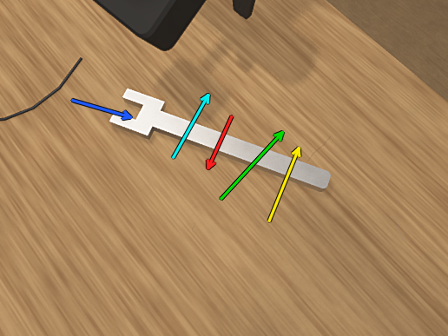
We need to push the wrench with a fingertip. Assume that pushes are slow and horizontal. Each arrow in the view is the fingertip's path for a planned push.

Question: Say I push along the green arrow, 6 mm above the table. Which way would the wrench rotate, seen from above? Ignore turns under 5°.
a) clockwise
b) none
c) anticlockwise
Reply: c
